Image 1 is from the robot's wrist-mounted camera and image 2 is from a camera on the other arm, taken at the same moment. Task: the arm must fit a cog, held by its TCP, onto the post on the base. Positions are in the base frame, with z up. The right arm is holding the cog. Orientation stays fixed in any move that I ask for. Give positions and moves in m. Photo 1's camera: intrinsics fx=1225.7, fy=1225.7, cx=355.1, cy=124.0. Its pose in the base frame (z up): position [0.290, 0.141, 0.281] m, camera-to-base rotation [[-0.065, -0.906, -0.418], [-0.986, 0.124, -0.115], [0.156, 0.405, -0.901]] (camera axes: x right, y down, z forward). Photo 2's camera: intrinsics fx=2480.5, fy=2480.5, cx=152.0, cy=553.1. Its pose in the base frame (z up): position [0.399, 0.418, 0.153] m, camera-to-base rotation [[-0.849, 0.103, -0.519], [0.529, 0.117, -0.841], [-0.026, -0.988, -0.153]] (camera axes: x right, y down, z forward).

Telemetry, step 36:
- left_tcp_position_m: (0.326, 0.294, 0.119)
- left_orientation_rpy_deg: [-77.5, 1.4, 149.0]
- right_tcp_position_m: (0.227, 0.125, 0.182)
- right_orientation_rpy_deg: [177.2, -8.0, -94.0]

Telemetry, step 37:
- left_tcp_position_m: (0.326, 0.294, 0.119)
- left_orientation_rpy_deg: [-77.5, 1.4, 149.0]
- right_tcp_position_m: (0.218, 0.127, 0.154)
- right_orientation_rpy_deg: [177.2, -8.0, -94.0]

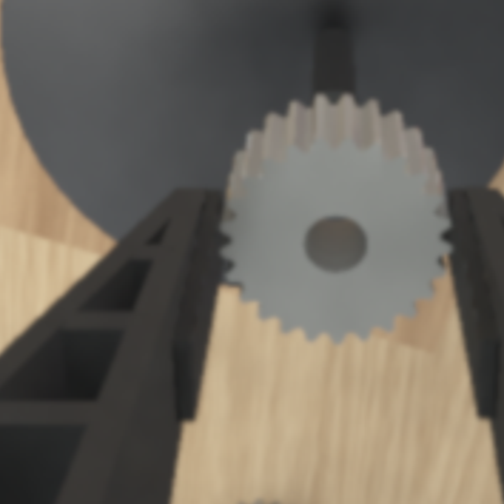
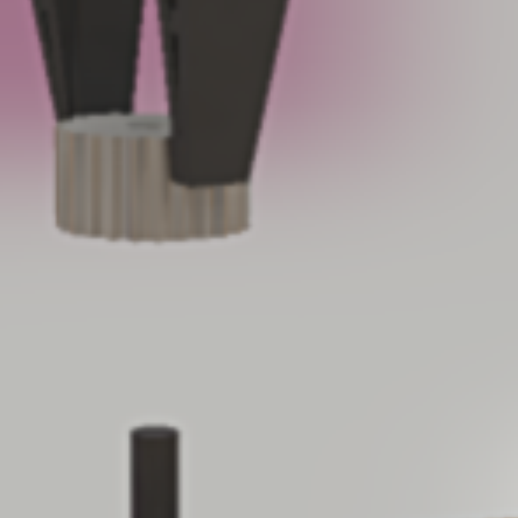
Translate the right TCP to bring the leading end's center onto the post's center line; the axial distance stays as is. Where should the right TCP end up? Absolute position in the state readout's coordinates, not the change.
(0.218, 0.127, 0.154)

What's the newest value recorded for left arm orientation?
[-77.5, 1.4, 149.0]

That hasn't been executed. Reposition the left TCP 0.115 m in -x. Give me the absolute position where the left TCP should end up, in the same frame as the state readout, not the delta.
(0.211, 0.294, 0.119)
